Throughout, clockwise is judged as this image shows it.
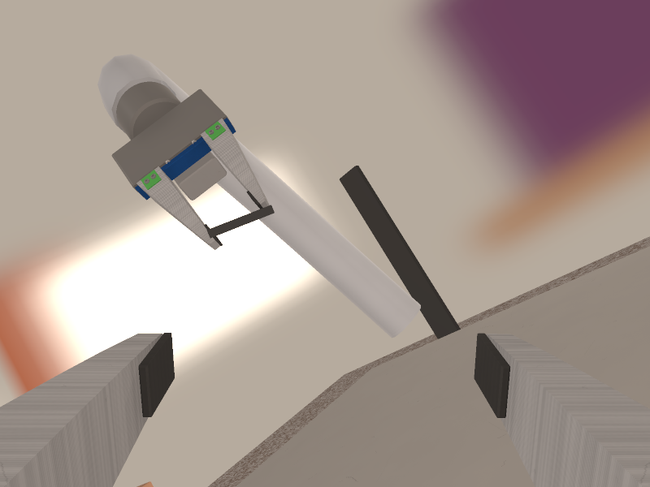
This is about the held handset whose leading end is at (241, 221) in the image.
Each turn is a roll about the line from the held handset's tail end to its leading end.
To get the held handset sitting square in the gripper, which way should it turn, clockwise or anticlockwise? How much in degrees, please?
17° anticlockwise
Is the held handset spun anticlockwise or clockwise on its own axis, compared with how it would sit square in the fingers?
Clockwise
